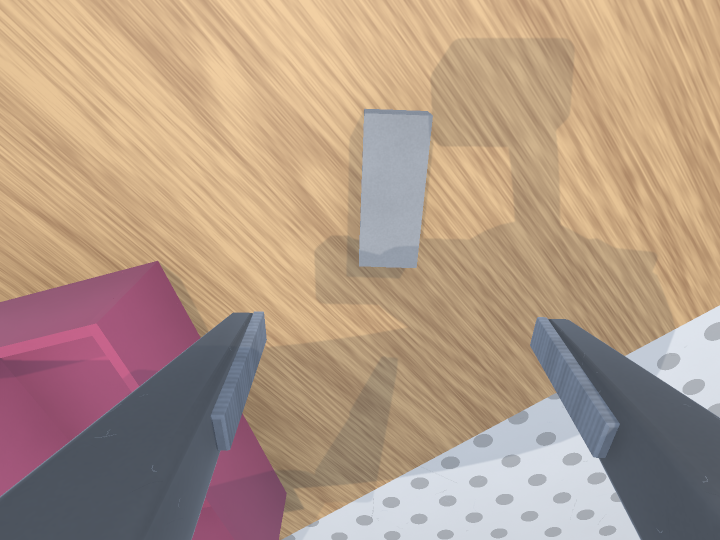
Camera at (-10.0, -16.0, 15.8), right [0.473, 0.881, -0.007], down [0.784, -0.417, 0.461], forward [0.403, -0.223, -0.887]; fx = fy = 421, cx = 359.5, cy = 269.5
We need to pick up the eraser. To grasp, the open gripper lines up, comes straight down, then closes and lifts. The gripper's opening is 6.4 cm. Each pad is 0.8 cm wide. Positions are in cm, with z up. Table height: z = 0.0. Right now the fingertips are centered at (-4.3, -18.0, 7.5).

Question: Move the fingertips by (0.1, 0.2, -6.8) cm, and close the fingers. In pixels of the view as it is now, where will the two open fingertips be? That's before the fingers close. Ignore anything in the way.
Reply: (306, 222) and (473, 225)

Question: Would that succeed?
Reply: Yes.
